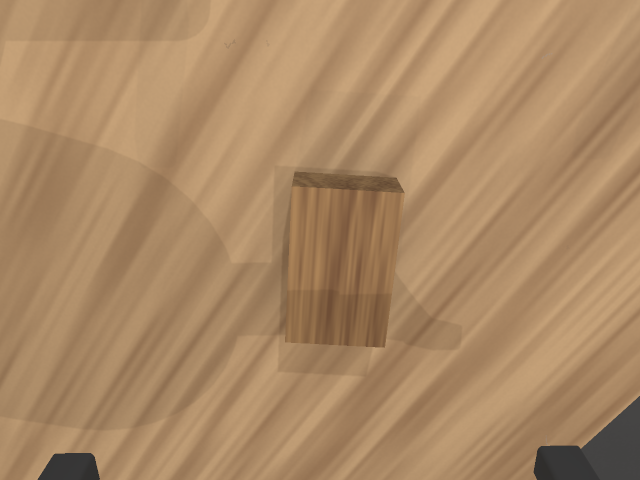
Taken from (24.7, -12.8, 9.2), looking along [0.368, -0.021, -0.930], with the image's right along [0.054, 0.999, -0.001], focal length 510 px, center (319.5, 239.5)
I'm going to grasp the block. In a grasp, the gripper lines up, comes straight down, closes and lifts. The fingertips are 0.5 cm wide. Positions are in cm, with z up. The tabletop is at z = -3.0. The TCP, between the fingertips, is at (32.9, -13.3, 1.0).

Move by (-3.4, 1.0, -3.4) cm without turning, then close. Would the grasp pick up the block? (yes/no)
yes

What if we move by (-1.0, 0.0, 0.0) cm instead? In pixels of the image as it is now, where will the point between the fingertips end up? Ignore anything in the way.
(312, 423)

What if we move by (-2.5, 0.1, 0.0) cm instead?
(313, 363)

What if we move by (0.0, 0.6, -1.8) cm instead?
(339, 404)
